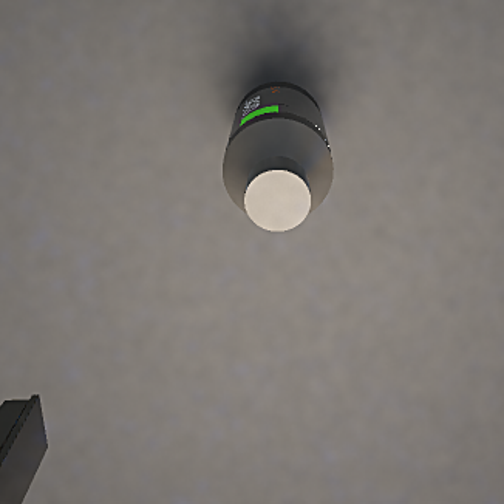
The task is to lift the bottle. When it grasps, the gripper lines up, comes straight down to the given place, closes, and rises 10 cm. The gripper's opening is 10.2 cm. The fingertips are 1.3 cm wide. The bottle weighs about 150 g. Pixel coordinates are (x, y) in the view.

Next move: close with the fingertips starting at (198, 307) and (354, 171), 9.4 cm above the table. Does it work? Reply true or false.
false
